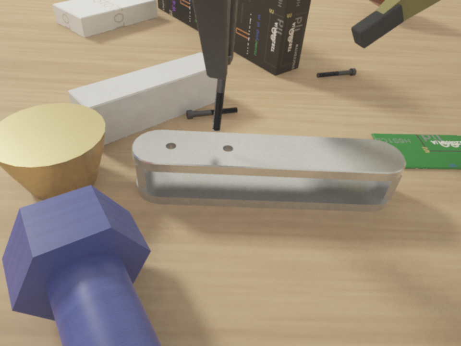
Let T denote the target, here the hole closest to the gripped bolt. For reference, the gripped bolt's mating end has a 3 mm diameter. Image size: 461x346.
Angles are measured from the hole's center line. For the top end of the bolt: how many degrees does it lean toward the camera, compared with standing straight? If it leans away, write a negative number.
-13°
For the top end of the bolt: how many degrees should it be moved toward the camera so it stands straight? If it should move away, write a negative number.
+13°
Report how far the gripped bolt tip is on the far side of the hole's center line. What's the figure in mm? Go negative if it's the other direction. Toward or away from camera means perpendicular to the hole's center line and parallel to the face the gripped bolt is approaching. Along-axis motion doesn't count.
0.9
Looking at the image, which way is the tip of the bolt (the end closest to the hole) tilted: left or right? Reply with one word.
left
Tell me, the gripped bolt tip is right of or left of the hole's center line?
Left
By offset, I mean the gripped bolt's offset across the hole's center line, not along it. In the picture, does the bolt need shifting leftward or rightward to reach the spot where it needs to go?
It needs shifting rightward.
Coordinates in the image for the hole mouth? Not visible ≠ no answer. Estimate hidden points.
(228, 148)
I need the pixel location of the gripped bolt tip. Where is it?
(216, 129)
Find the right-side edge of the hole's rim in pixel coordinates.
(233, 148)
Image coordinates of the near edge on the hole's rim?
(227, 151)
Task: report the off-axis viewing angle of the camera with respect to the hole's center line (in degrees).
52°
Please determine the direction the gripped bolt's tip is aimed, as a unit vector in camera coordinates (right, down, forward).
[-0.12, 0.87, 0.48]
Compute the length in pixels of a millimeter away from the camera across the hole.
1.7
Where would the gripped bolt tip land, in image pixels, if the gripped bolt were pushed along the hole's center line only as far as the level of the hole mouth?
(215, 146)
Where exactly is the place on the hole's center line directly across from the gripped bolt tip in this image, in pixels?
(229, 131)
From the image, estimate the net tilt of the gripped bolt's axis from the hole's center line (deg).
13°
